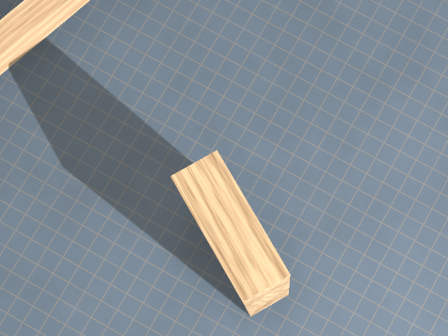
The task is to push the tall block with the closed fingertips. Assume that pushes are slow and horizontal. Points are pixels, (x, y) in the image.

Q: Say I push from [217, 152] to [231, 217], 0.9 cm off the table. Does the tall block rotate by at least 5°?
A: No.
